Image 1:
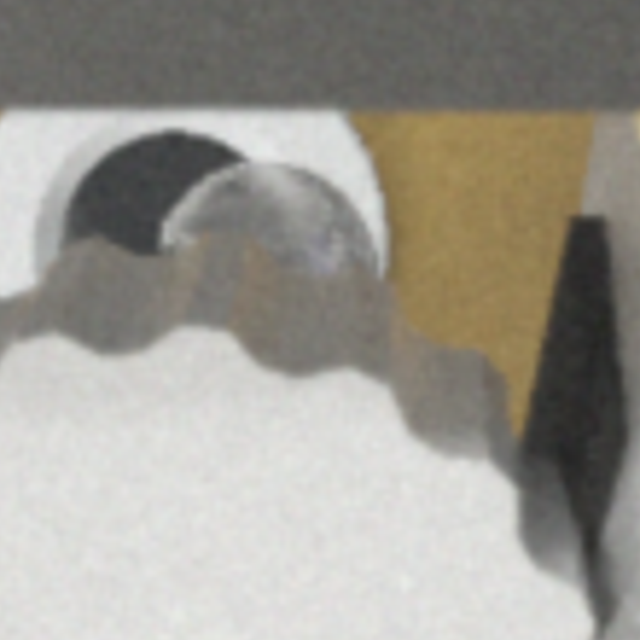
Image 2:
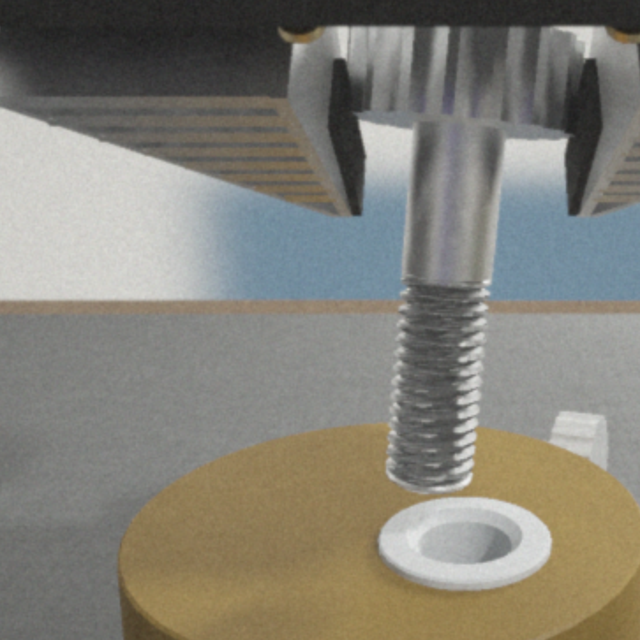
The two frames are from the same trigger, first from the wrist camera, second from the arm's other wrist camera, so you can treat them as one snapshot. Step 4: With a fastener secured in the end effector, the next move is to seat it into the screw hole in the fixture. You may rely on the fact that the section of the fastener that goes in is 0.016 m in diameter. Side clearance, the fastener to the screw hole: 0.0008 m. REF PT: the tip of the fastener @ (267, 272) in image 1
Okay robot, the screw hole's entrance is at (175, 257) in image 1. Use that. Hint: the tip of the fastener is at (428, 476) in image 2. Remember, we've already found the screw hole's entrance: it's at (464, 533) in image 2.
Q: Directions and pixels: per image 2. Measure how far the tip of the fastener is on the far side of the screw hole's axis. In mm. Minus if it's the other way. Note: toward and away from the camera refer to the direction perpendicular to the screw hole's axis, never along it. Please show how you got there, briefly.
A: Image 2: tip at (428, 476), screw hole at (464, 533)
Image 1: tip at (267, 272), screw hole at (175, 257)
Let g be the gap along the axis, d the offset away from image 2's camera, and s the offset to the right in image 2
s ≈ -6.6 mm
In image 2 it looks 9.8 mm out along the axis: 0.89 g + 0.47 d + 0.01 s = 9.8
In image 1 it looks 1.0 mm out along the axis: 0.26 g + 0.97 d + 0.02 s = 1.0
Solving: g = 12.2 mm, d = -2.1 mm
Answer: -2.1
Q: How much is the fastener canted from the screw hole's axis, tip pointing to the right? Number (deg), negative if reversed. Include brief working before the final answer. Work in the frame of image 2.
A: Tip at (428, 476)
50 mm back along its center line: (453, 197)
If it were straight, that would be at (425, 195)
The difference has a component of 27.9 px to the right
At about 5.95 px/mm, that's 27.9 / 5.95 = 4.7 mm
Its rear end leans asin(4.7 / 50) = 5° that way, so its tip points to the left
Answer: -5
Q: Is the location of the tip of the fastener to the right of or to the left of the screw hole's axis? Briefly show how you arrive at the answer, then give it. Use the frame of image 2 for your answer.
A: Tip at (428, 476), screw hole at (464, 533)
Gap along the axis ≈ 12.2 mm
Pushed straight in, it lands at (428, 539)
Its miss has a component of 35.7 px to the left
Scale that way ≈ 5.43 px/mm
Offset = 35.7 / 5.43 = 6.6 mm
Answer: left
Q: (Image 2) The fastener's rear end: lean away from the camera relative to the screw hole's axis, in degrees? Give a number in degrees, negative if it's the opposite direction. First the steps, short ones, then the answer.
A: If it were straight, the fastener would be seen about 67° from end-on
It's seen about 67° from end-on
Its rear end leans 67 - 67 = 0°
Answer: 0
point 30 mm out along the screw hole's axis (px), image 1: (175, 384)
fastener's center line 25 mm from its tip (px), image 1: (243, 388)
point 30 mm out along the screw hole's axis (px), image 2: (464, 377)
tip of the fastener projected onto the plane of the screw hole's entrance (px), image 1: (262, 226)
